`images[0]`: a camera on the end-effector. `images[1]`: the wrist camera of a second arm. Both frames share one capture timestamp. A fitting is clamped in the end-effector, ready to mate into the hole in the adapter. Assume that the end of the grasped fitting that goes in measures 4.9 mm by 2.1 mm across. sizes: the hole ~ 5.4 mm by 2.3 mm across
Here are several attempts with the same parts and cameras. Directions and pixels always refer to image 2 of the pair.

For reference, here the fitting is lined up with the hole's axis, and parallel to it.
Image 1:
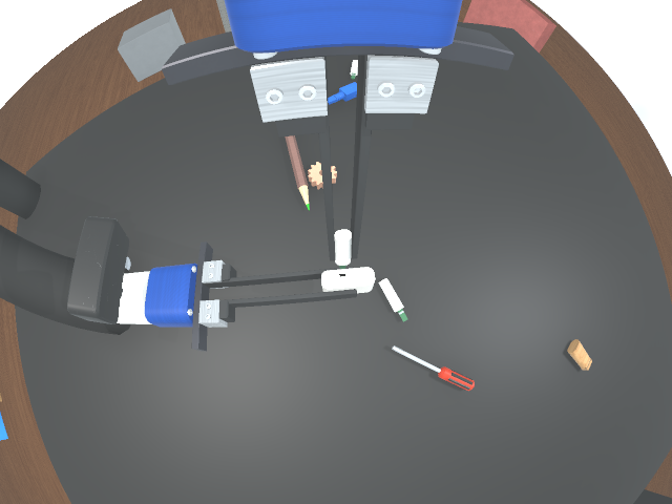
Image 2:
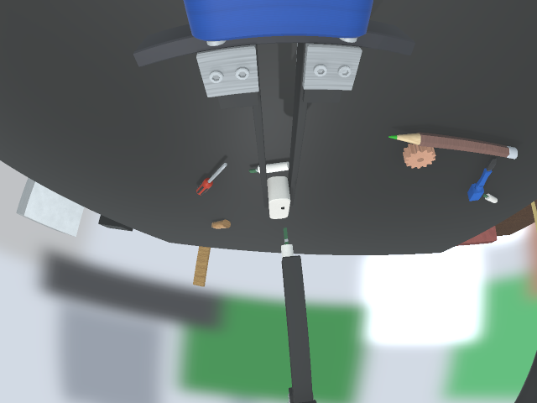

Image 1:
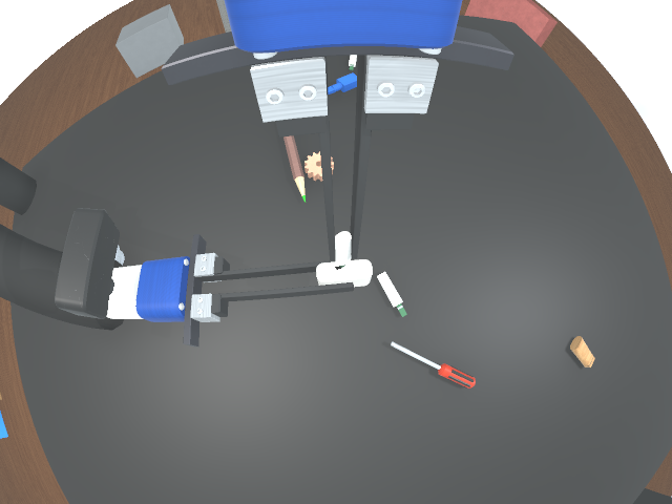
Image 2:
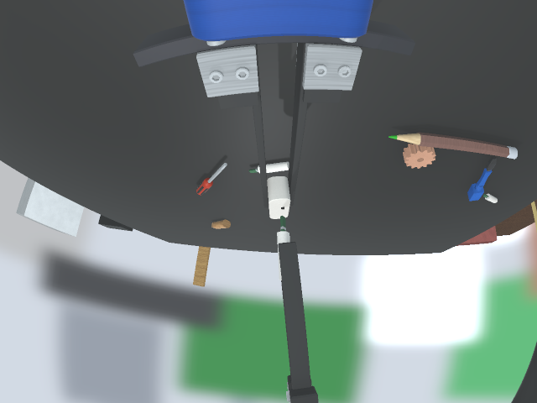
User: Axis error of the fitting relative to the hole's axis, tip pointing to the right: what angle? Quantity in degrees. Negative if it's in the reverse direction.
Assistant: 3
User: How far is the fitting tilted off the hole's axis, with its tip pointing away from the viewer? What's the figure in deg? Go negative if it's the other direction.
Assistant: 1
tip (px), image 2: [282, 216]
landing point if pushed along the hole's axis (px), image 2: [281, 209]

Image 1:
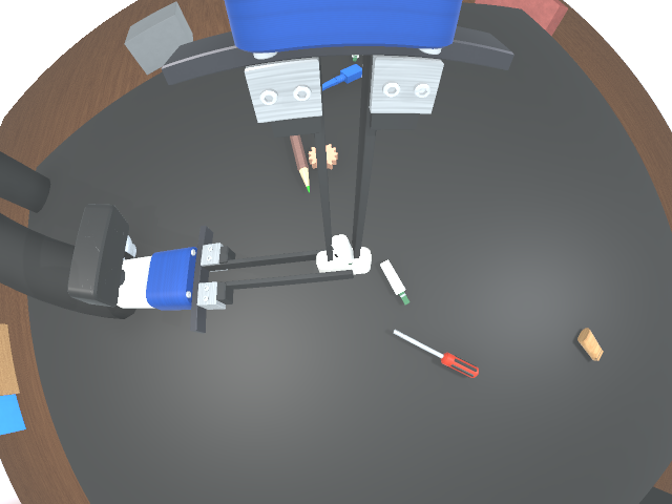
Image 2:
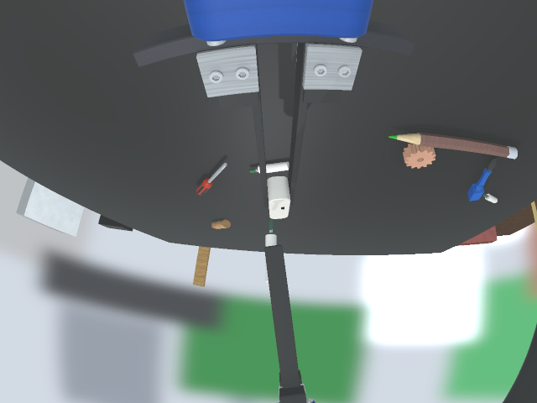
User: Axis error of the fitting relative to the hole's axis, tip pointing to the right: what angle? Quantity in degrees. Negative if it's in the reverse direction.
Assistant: 4
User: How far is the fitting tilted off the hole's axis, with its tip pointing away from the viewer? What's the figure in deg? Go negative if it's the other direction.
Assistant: 7
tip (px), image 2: [271, 221]
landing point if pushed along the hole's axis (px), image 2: [270, 213]

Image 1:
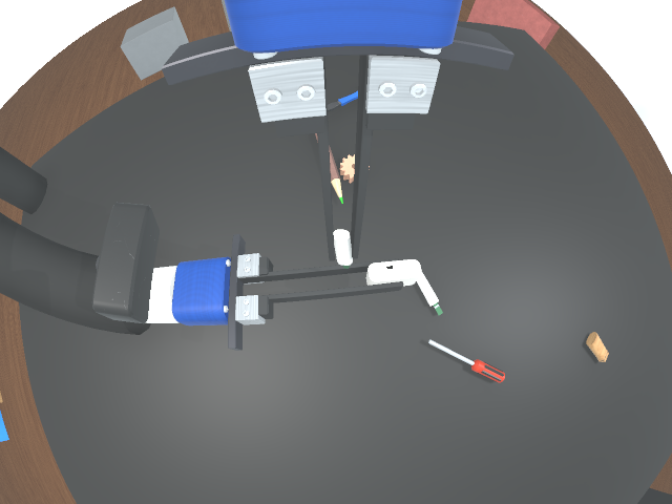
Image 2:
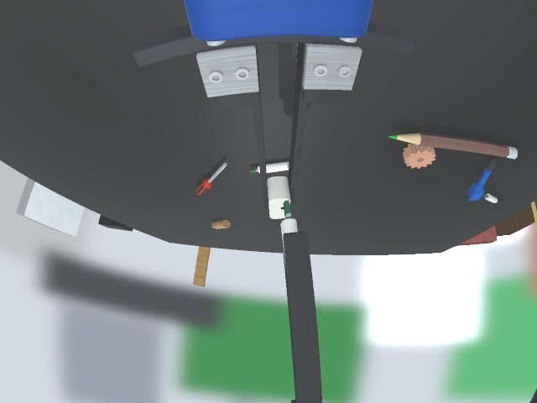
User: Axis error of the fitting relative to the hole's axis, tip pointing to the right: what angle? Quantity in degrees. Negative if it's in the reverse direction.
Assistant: -1
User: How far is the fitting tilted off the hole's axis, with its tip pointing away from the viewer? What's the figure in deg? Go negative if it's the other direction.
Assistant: 4
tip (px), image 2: [285, 202]
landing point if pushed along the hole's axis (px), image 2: [284, 188]

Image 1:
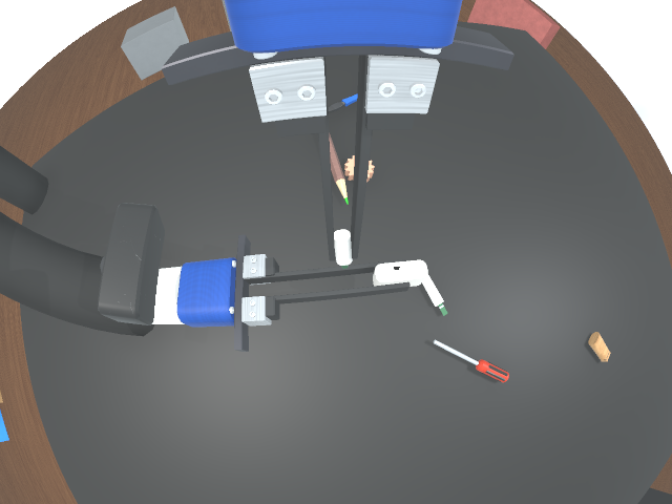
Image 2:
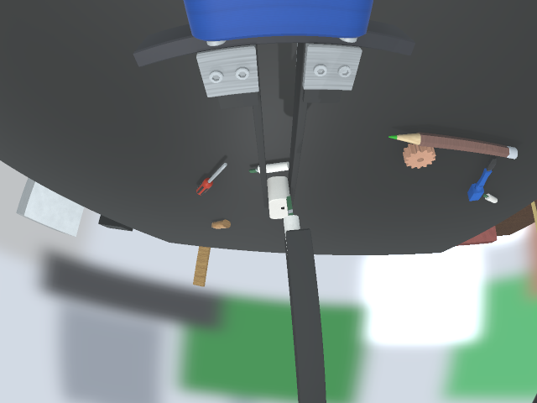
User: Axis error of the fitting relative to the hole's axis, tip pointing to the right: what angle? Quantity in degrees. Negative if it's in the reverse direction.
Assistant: 0
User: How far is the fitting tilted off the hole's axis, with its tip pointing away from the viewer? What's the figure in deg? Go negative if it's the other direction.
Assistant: 3
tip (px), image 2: [288, 197]
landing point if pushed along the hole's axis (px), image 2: [286, 183]

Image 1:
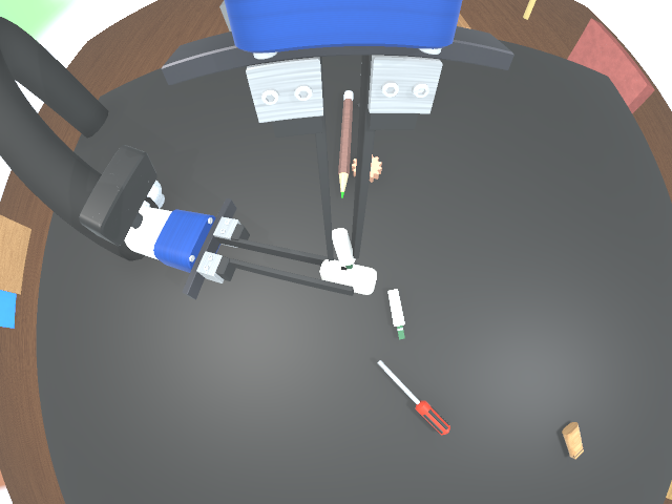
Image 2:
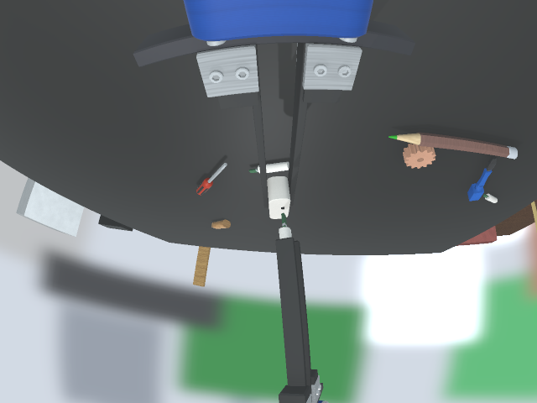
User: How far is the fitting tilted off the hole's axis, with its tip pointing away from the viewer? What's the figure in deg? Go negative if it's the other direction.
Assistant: 7
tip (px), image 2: [283, 214]
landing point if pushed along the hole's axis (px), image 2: [282, 210]
